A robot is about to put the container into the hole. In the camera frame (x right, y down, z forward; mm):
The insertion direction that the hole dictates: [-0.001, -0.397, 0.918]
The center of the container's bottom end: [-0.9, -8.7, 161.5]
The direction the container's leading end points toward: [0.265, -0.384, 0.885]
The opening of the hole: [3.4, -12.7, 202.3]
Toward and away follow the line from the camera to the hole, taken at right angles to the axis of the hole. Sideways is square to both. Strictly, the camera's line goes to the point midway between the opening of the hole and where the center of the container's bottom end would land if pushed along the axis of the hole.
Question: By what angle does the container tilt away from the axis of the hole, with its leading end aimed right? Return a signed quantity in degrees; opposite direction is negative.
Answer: +15.4

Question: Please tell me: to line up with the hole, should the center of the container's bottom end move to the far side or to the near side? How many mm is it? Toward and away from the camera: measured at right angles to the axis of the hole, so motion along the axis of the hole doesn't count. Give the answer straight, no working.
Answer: Far side, 12.6 mm

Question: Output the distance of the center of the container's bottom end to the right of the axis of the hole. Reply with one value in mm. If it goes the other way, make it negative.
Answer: -4.1
